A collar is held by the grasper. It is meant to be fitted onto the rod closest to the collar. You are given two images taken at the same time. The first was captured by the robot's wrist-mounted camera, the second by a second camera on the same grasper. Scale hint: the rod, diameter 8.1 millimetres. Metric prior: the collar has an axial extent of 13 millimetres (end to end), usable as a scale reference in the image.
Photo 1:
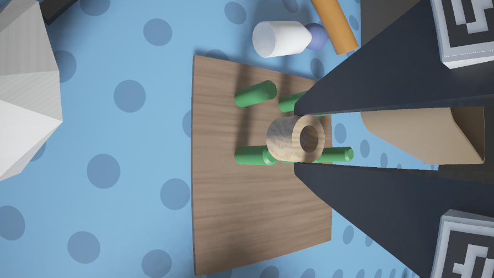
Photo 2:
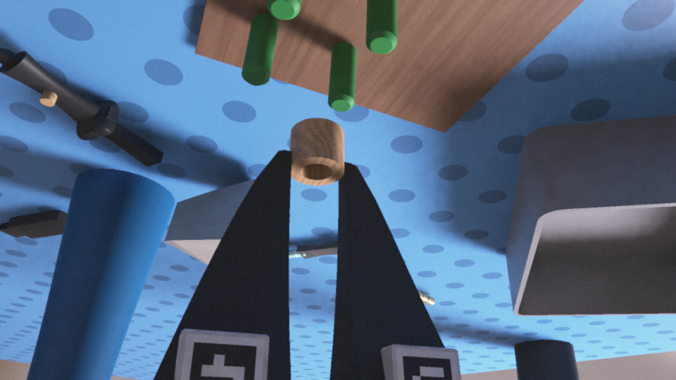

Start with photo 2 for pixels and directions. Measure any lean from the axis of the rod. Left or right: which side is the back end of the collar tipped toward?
Right
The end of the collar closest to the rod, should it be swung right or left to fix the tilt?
It should be swung right.
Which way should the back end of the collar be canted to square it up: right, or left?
It should be canted left.
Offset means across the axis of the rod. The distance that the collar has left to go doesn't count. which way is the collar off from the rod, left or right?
left
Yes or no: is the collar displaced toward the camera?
No
